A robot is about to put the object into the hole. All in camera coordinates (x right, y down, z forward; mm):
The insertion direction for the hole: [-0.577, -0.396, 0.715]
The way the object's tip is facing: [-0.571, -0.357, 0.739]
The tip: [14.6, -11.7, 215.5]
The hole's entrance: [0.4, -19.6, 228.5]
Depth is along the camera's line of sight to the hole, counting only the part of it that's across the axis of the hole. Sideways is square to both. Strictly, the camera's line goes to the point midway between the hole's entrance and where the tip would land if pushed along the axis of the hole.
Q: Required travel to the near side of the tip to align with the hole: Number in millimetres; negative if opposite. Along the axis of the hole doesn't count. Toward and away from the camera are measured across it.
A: 3
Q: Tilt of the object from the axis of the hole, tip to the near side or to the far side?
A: far side
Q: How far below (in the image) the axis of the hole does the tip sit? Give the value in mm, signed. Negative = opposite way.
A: -1
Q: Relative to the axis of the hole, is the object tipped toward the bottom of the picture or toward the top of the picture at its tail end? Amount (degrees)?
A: up, 2 deg
